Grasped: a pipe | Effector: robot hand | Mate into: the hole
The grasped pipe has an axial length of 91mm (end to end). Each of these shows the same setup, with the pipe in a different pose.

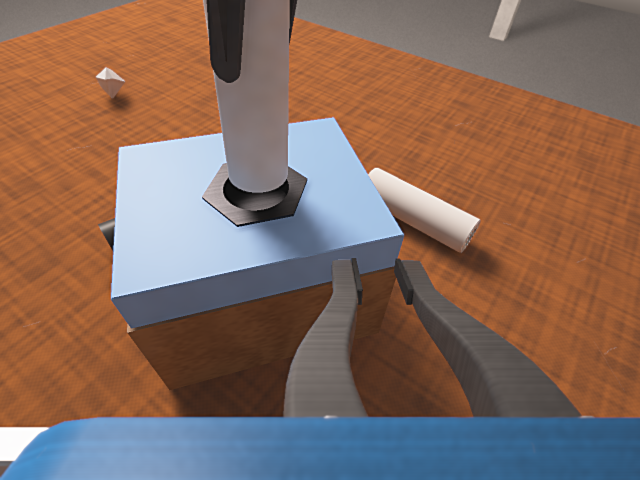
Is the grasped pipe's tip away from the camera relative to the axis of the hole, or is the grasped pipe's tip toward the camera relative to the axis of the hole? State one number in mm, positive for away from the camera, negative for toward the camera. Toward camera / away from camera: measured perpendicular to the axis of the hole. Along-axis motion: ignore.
-2
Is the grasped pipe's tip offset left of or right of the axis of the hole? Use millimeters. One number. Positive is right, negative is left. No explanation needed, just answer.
2
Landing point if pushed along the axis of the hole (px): (260, 188)

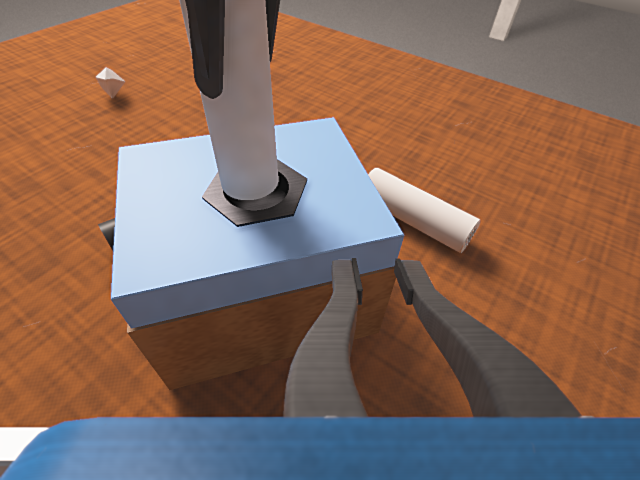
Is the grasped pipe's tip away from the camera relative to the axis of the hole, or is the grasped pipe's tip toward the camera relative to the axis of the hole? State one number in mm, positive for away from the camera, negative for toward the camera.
2
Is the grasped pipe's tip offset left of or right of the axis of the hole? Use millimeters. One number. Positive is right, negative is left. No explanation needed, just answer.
-3
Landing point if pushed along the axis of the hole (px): (250, 185)

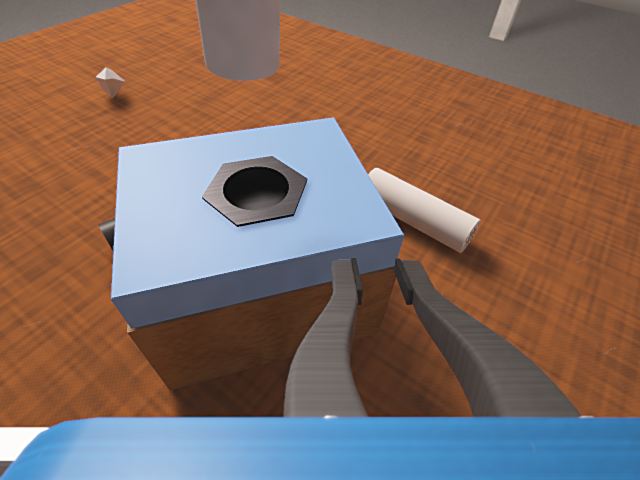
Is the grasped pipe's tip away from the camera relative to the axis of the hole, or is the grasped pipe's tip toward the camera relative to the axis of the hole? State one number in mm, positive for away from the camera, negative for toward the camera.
3
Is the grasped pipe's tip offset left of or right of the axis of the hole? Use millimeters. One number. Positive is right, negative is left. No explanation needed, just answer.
1
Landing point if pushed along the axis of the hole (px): (257, 183)
